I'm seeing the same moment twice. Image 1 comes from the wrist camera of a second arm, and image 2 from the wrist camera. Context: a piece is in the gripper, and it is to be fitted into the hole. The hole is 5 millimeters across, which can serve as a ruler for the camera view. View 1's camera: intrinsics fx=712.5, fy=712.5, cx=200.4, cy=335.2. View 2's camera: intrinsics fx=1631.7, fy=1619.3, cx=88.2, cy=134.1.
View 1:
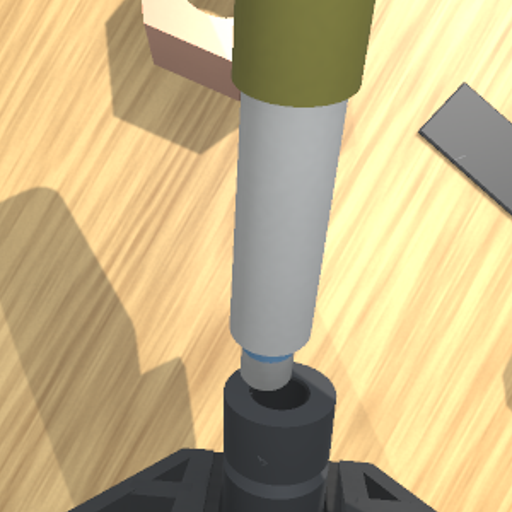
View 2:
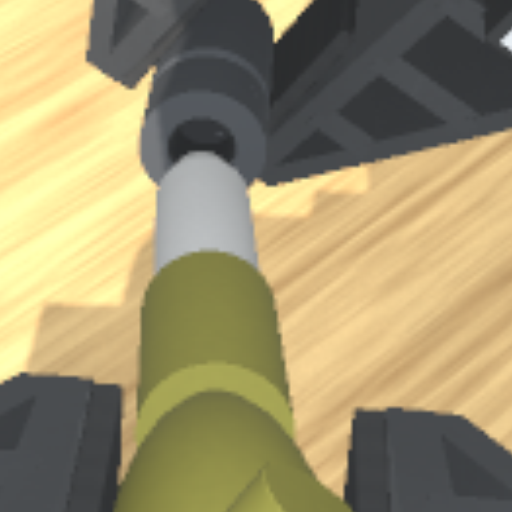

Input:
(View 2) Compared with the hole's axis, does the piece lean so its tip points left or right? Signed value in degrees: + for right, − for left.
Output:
-3.4
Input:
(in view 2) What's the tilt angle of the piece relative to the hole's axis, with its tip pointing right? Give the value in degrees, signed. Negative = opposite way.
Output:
-3.4
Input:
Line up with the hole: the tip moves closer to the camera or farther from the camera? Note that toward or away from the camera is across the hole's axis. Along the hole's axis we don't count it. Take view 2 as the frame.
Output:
closer
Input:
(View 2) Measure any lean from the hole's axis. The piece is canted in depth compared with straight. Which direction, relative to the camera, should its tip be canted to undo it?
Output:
Toward the camera
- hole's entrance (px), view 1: [279, 391]
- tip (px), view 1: [265, 372]
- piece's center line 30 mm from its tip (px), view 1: [299, 45]
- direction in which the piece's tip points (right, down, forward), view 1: [-0.01, 0.72, 0.69]
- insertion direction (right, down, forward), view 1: [0.01, 0.85, 0.53]
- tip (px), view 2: [201, 178]
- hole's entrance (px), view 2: [202, 148]
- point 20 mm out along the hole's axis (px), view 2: [182, 282]
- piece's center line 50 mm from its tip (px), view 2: [218, 482]
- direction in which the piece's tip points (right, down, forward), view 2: [0.05, -0.28, 0.96]
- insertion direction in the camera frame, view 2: [0.13, -0.45, 0.88]
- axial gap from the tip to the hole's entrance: 0.6 mm
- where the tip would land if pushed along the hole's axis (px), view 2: [201, 175]
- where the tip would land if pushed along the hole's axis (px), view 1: [265, 378]
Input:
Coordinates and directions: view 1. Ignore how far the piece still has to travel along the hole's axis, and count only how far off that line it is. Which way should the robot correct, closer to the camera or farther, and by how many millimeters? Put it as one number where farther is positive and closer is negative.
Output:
-1.9 mm
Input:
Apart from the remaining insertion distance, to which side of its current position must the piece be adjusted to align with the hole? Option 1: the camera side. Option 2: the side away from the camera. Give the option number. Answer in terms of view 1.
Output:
1
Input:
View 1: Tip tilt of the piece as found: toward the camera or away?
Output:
As found, the tip is tilted 11.4° away from the camera.
